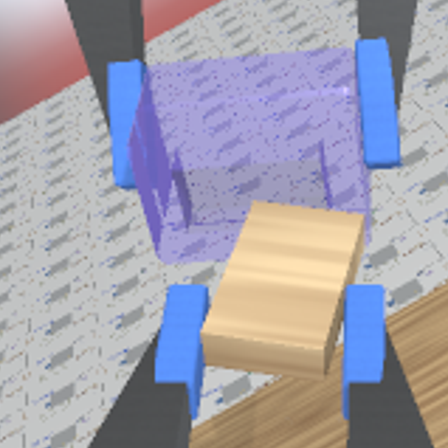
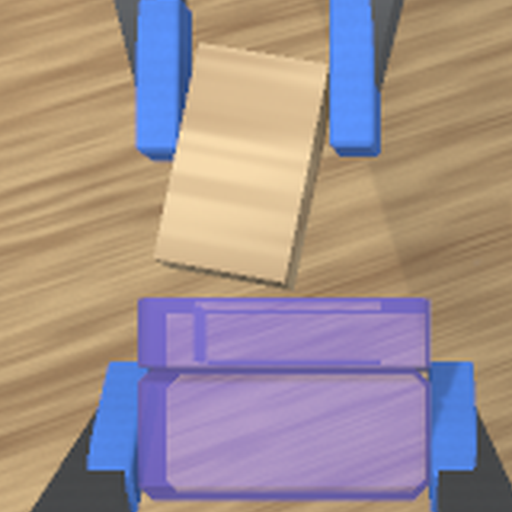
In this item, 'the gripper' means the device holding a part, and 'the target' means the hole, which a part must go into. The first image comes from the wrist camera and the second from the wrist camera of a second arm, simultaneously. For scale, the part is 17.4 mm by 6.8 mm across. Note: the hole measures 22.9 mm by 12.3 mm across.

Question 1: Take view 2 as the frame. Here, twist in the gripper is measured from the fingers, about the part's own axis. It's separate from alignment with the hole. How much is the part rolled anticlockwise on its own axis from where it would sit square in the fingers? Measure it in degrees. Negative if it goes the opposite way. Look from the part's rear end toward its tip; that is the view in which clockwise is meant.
0
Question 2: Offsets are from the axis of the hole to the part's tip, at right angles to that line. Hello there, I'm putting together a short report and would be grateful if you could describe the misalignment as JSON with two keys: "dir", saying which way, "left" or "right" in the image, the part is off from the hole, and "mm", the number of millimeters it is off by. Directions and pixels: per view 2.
{"dir": "left", "mm": 8.5}
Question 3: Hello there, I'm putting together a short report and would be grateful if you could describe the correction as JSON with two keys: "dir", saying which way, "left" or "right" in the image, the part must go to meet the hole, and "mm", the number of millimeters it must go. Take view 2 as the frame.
{"dir": "right", "mm": 8.5}
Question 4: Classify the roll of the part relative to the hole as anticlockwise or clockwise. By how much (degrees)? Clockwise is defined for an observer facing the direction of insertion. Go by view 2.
clockwise, 6 deg
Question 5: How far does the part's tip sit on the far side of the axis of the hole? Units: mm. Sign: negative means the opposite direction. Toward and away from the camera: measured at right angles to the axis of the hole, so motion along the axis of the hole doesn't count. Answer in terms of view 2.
3.7
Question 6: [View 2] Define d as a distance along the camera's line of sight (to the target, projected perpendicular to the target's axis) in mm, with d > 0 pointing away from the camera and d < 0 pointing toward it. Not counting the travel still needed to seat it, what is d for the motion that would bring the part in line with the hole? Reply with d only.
-3.7
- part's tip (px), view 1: x=309, y=223
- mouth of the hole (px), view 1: x=252, y=196
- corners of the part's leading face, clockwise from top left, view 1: x=253, y=200, x=364, y=214, x=364, y=247, x=256, y=233
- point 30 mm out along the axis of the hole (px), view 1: x=236, y=327
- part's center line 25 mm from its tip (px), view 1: x=269, y=339
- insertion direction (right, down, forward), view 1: [-0.02, -0.67, 0.74]
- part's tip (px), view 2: x=224, y=275
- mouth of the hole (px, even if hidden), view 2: x=290, y=306
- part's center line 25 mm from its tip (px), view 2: x=263, y=88
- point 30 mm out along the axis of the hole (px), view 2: x=291, y=72
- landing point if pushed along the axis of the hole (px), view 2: x=224, y=308
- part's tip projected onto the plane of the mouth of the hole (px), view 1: x=310, y=206
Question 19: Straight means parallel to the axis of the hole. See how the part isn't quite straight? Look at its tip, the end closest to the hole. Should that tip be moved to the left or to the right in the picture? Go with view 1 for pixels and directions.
Left
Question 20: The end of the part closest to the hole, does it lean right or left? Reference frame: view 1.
It leans right.
